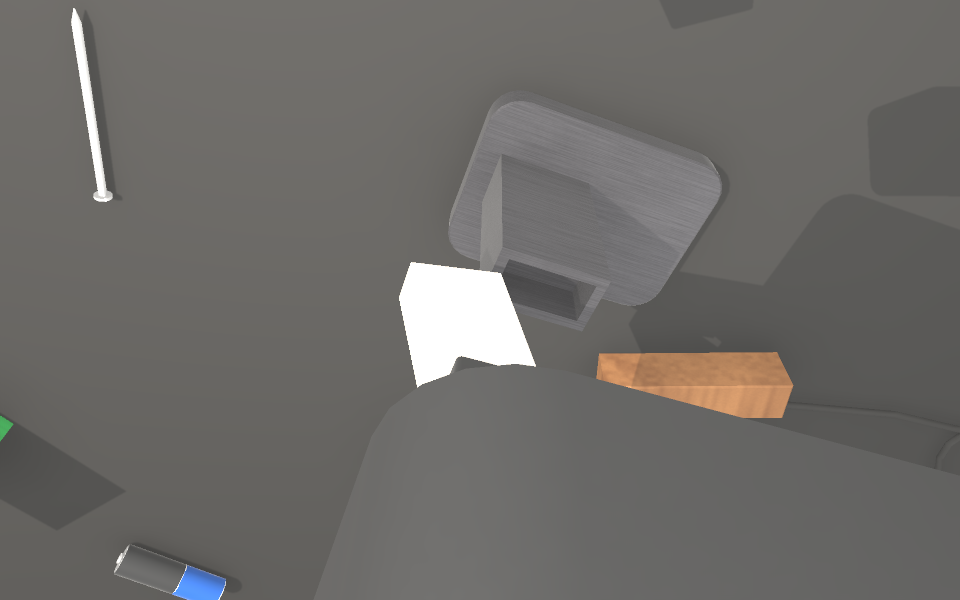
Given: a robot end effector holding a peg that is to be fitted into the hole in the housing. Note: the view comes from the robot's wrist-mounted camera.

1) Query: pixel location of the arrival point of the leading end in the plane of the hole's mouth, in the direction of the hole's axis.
(451, 266)

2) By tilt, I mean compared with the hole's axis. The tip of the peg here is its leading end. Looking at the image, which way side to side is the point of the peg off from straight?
Left

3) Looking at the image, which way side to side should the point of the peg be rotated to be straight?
Right

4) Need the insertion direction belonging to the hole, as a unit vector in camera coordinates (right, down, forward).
[0.02, -0.60, 0.80]

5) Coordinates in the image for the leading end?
(450, 285)

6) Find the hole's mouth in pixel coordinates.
(544, 291)

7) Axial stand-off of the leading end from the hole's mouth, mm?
7.3 mm

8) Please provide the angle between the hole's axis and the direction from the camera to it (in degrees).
37°

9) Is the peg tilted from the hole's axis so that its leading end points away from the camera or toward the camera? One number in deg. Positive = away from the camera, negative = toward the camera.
-7

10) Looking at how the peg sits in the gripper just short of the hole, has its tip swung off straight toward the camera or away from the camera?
Its tip has swung 7° toward the camera.

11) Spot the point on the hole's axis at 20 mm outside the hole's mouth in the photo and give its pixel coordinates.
(549, 346)

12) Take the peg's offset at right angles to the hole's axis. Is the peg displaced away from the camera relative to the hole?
No

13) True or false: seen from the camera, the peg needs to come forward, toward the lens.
False

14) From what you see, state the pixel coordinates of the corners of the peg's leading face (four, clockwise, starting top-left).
(410, 262), (500, 273), (485, 306), (399, 297)

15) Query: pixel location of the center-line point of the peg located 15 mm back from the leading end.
(464, 332)

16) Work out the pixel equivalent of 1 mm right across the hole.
4.2

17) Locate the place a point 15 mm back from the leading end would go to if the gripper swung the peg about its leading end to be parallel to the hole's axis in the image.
(446, 328)

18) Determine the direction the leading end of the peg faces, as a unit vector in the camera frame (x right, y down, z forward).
[-0.22, -0.67, 0.71]
